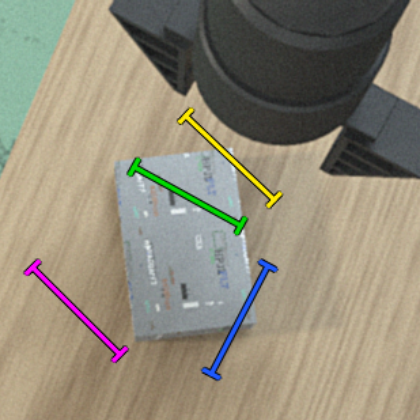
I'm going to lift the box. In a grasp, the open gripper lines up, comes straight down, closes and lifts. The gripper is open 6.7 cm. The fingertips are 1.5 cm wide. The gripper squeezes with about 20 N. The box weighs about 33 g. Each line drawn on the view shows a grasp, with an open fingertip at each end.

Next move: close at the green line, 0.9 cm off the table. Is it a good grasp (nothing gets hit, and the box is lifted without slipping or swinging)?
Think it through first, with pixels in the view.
Open fingertips: [134, 167] and [240, 225]
Way in: a finger hits the box at [236, 232].
Answer: No
